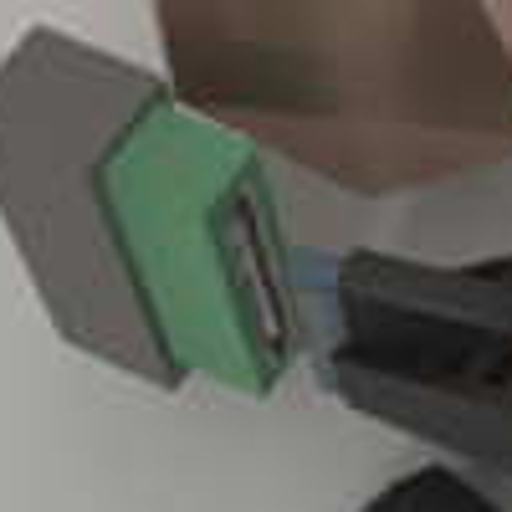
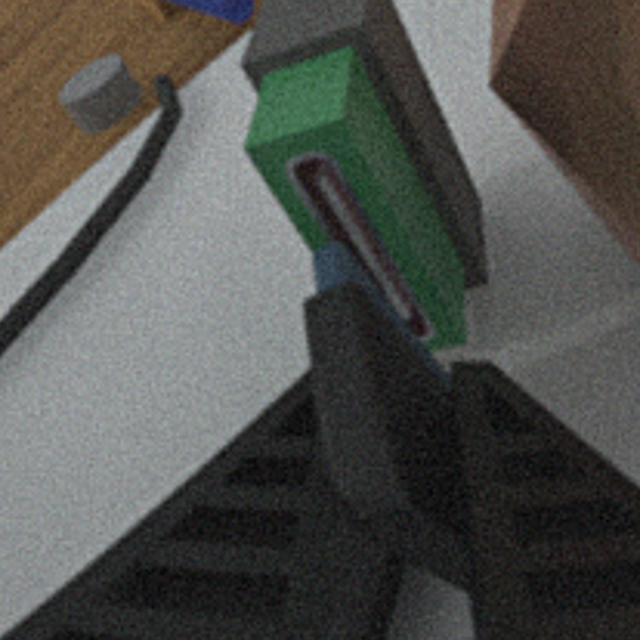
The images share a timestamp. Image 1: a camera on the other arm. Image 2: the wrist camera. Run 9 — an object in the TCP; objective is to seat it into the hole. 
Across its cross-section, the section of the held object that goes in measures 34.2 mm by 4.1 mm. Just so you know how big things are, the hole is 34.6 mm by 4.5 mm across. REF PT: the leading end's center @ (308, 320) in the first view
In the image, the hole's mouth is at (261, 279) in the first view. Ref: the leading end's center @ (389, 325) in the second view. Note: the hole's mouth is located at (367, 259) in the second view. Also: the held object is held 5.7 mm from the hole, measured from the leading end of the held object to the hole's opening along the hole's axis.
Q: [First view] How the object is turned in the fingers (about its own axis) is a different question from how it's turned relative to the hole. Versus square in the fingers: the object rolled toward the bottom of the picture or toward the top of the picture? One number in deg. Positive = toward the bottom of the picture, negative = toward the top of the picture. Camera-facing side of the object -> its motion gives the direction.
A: 24

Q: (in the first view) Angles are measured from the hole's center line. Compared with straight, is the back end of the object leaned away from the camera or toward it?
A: Away from the camera

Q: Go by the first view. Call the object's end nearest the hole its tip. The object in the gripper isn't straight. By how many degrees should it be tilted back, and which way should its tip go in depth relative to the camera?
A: 8°, tip away from the camera

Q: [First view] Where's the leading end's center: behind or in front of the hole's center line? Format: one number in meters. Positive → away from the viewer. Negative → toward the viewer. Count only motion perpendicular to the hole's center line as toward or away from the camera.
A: 0.0059

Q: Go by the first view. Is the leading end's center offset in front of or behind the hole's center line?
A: behind

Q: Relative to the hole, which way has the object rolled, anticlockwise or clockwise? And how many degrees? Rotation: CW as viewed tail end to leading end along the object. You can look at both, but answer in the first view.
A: anticlockwise, 3°

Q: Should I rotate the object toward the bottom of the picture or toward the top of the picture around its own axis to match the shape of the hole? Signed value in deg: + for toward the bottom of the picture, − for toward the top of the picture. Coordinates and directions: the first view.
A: -3
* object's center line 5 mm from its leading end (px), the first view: (344, 330)
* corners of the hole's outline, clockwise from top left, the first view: (245, 186), (293, 339), (275, 364), (225, 212)
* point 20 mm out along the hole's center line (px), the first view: (392, 338)
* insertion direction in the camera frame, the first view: [-0.88, -0.39, 0.27]
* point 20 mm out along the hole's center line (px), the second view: (358, 396)
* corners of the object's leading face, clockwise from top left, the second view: (306, 252), (339, 237), (454, 379), (428, 390)
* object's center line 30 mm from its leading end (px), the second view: (443, 546)
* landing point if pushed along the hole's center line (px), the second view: (390, 290)
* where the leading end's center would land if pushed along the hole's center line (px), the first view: (272, 304)
